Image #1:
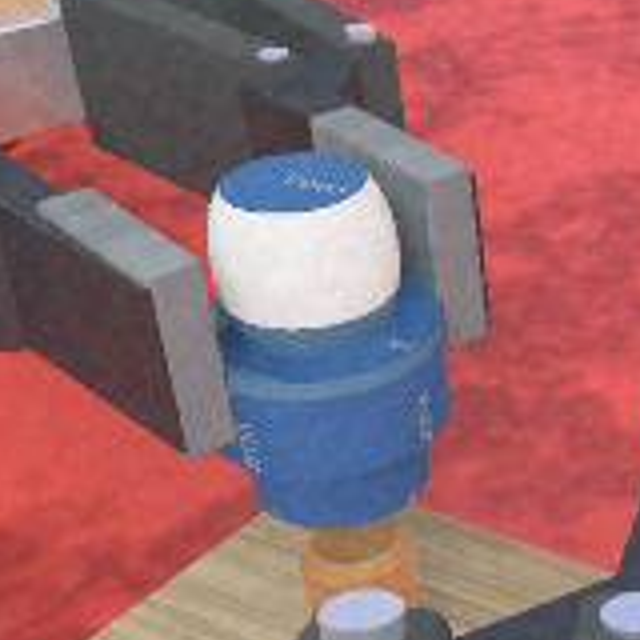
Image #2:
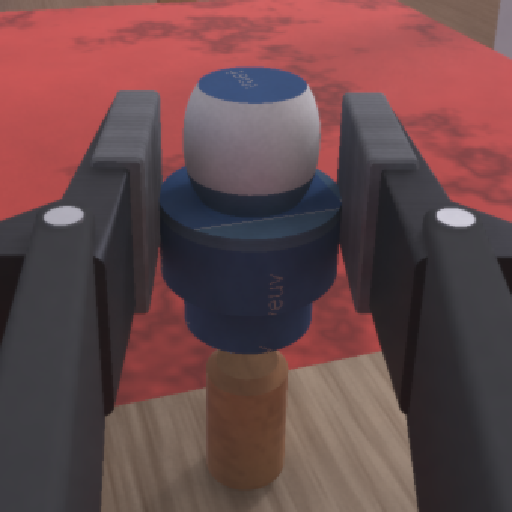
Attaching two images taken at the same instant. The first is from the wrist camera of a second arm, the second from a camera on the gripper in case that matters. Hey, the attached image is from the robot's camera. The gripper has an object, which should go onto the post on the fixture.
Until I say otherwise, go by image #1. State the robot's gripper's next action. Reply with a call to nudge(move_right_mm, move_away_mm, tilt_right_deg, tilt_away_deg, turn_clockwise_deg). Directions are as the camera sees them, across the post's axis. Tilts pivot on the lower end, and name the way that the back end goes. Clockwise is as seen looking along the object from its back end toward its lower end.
nudge(0.0, 0.0, 0, 0, 0)
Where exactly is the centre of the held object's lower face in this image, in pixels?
[344, 479]
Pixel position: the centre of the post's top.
[354, 538]
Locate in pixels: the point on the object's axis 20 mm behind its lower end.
[323, 359]
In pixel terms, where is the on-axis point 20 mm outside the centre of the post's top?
[334, 423]
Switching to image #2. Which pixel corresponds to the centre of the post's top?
[247, 358]
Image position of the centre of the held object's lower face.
[248, 314]
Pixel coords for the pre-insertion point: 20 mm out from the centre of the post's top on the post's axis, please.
[248, 271]
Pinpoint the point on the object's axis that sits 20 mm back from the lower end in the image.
[249, 221]
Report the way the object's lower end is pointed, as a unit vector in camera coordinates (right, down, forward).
[-0.02, 0.92, 0.39]
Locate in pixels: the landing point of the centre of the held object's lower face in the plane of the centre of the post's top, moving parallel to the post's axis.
[247, 358]
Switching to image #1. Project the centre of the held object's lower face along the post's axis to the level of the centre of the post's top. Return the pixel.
[354, 538]
